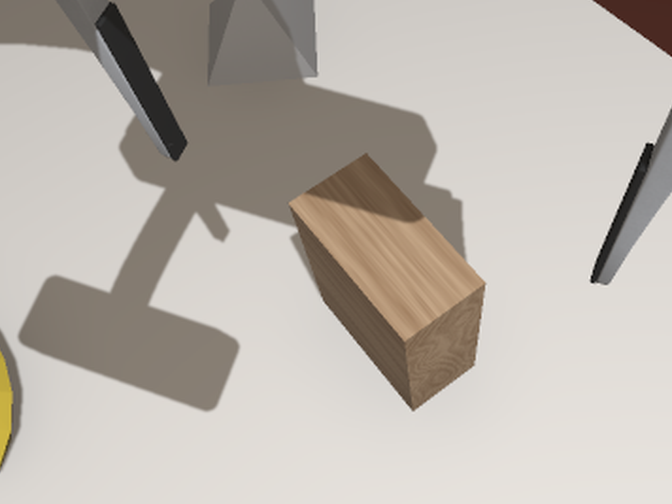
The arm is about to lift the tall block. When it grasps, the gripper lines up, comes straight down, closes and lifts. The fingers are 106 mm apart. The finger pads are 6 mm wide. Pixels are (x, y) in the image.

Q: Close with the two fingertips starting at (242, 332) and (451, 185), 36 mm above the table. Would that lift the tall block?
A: Yes
